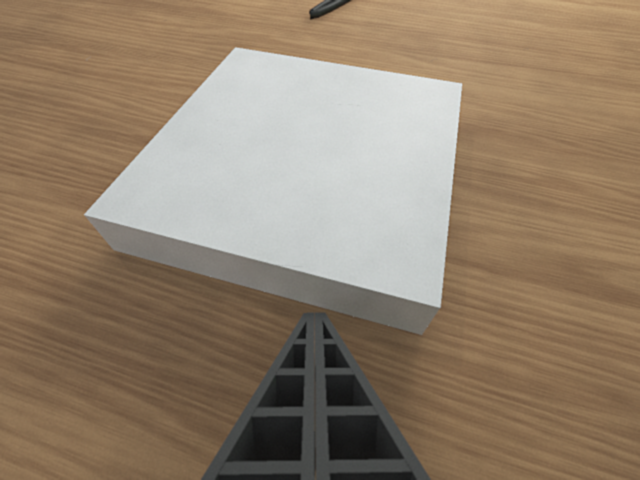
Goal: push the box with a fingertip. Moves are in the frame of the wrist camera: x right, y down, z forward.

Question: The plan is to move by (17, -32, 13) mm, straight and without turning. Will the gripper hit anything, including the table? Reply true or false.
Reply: true

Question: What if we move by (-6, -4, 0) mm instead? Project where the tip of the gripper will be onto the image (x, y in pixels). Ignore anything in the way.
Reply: (295, 321)
